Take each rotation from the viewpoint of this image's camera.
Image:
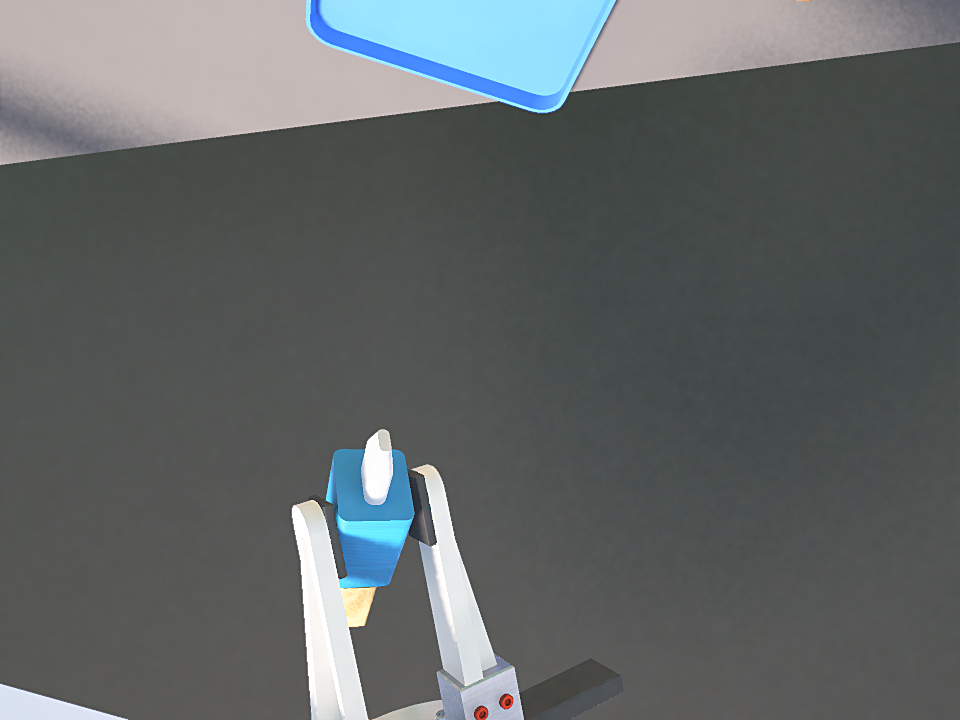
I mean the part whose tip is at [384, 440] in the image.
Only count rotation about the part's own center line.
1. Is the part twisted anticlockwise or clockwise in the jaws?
Clockwise
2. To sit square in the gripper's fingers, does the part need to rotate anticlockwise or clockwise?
Anticlockwise
